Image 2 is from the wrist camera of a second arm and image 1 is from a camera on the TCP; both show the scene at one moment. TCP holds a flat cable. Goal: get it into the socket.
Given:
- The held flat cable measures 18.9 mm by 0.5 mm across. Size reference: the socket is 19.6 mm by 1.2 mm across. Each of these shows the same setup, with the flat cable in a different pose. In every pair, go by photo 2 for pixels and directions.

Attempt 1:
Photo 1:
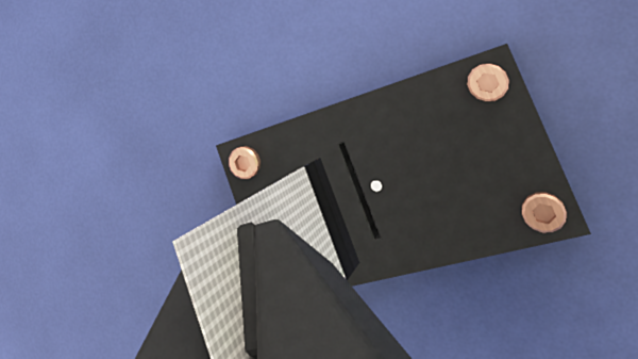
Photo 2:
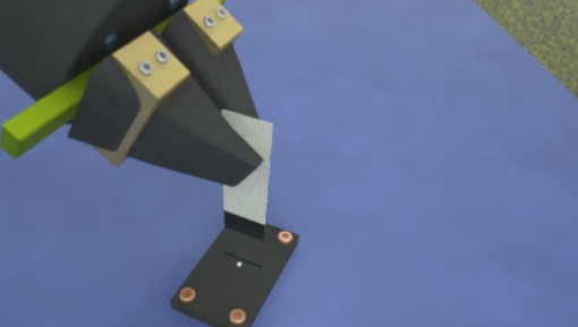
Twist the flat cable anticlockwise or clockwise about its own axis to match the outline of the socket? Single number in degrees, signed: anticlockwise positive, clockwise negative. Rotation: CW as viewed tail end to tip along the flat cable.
0
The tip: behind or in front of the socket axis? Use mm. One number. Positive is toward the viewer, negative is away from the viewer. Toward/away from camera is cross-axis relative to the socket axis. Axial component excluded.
0
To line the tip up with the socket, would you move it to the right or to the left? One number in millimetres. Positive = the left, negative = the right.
0
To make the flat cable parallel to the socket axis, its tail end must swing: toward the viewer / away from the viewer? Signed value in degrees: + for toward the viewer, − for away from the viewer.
0
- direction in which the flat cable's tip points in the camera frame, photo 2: [-0.02, 0.64, 0.77]

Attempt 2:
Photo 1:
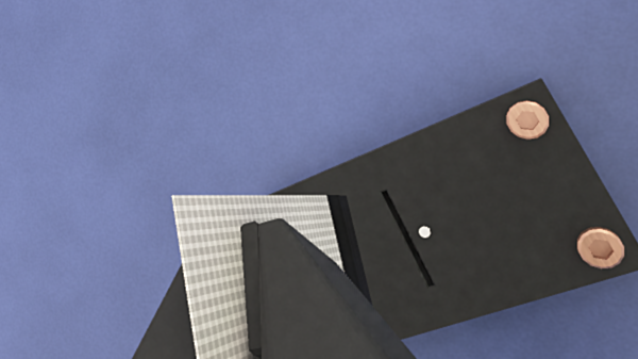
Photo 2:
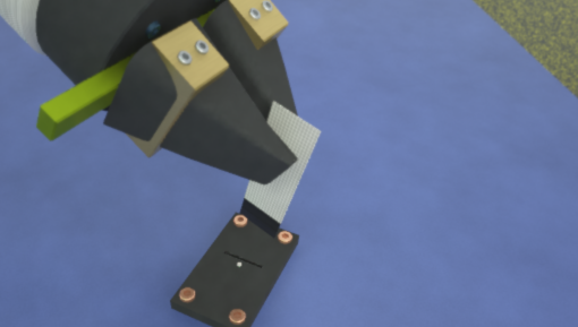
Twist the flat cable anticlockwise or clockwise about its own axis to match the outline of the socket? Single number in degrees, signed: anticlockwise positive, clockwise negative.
10
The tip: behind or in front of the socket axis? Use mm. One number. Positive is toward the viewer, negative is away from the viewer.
-1
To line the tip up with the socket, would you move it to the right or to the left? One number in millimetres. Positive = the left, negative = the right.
6
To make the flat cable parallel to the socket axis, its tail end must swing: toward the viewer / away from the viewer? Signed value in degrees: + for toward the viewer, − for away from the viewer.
-5
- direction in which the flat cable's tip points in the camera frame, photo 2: [-0.20, 0.56, 0.81]

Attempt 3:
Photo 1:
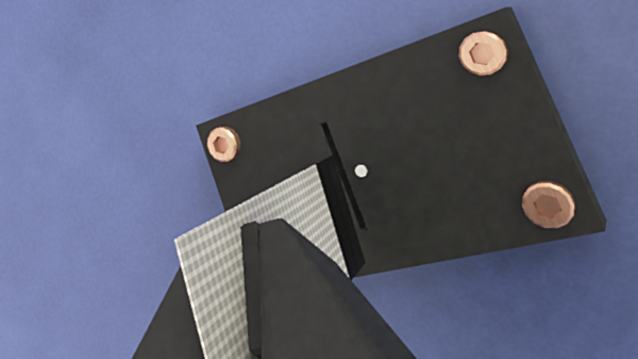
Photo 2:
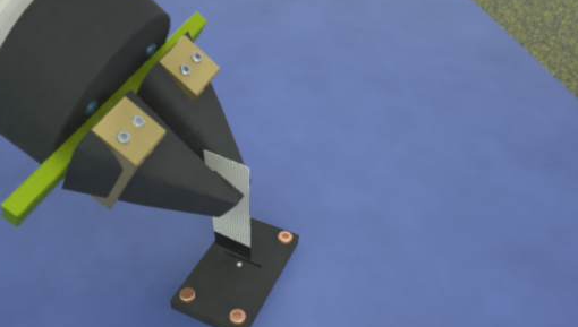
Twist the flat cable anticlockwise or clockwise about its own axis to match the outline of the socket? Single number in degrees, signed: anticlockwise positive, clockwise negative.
4
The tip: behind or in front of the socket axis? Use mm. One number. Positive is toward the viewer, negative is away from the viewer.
-3
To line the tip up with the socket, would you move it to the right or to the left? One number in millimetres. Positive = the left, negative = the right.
-5
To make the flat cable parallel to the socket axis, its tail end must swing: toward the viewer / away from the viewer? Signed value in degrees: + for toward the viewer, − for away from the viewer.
-5
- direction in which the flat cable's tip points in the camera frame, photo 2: [0.02, 0.57, 0.82]

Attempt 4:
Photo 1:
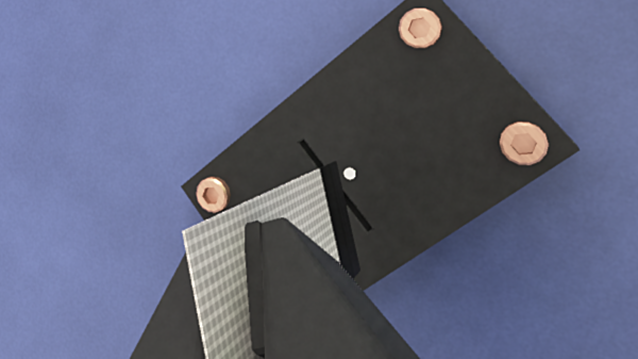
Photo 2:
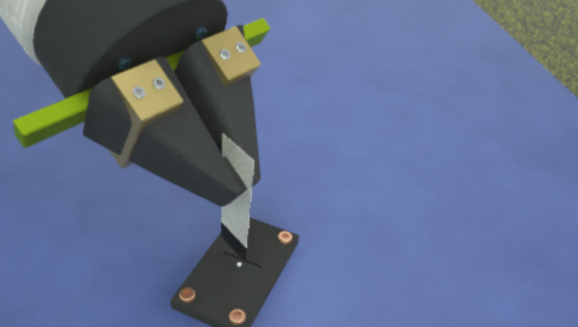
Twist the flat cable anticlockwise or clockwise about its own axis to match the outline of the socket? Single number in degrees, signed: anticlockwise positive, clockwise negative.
27
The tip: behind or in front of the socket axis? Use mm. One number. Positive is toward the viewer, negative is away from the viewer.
-2
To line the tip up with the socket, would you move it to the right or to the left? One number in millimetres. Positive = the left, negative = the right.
-5
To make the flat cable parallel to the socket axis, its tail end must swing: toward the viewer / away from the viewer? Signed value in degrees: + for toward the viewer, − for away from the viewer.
-1
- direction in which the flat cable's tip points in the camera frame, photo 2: [-0.05, 0.62, 0.78]

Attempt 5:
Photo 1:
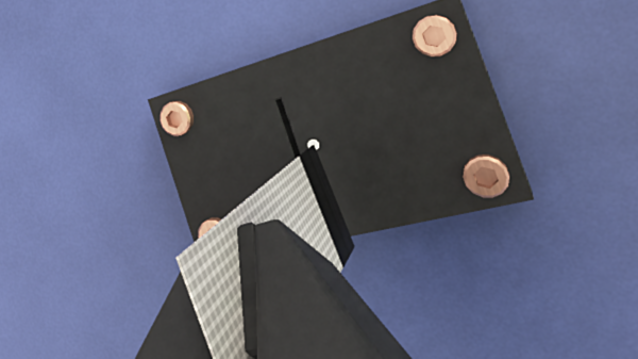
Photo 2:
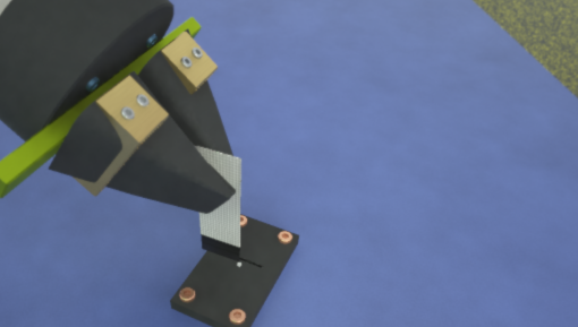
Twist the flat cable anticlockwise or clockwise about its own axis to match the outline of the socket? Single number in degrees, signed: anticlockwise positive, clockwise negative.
-3
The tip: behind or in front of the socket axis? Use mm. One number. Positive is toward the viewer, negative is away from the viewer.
0
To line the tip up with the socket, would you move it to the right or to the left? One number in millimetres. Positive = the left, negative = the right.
-10
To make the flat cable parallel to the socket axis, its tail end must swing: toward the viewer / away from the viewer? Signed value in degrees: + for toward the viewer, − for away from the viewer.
0
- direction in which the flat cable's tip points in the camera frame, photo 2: [-0.02, 0.64, 0.77]

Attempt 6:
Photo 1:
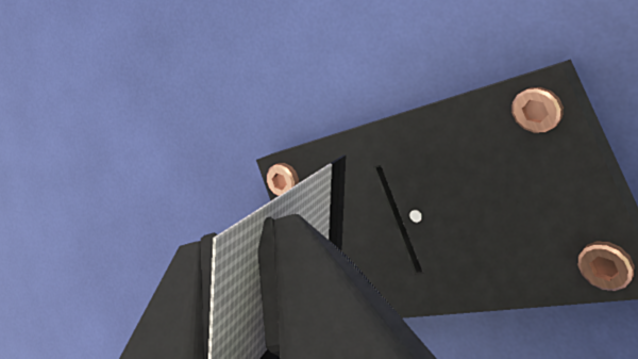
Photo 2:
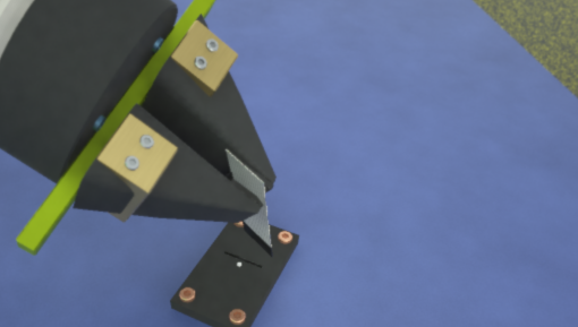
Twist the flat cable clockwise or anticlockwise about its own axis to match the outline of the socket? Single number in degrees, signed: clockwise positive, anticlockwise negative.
-24
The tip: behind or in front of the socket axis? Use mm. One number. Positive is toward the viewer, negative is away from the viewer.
-1
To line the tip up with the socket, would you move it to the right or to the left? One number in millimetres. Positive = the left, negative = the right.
7
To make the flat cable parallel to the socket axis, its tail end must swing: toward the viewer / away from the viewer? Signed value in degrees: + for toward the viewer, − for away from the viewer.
-15
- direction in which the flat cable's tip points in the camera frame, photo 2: [0.11, 0.42, 0.90]
